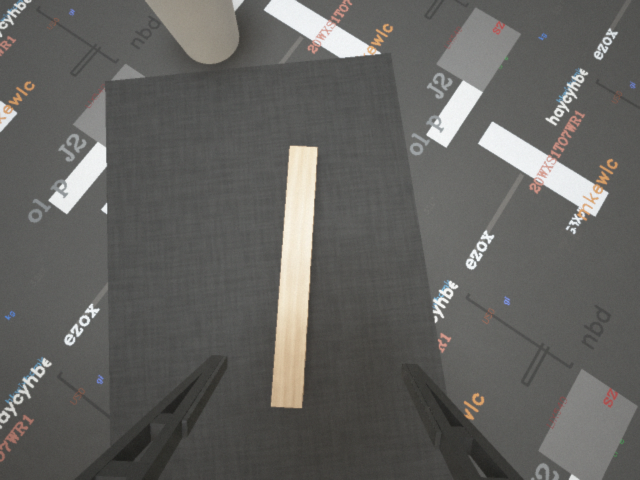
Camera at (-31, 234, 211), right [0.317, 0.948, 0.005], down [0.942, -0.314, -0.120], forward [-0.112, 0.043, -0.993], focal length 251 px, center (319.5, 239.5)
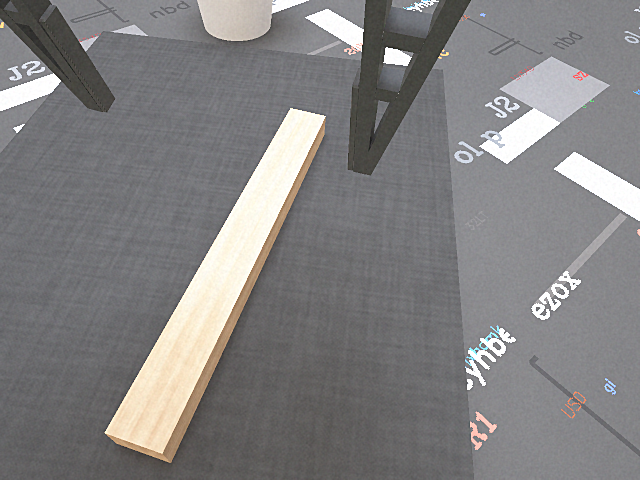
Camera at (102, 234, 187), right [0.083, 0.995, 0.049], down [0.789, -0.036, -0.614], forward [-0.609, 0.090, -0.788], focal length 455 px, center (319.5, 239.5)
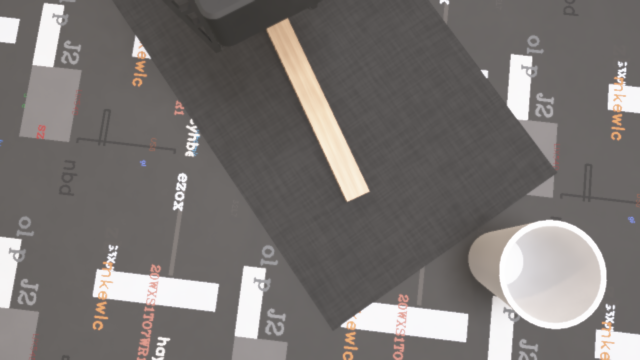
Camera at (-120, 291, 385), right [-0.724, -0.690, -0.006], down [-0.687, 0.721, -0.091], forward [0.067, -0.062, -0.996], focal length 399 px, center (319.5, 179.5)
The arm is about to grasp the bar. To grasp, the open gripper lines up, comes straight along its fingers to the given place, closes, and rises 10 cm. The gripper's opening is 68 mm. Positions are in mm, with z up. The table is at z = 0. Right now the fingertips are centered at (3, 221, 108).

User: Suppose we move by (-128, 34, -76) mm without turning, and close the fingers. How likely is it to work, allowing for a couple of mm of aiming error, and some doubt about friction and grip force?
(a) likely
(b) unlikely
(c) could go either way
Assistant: b

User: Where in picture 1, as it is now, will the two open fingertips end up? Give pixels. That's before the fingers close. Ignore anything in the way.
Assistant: (259, 141) and (350, 145)

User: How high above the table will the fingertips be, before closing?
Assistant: 32 mm
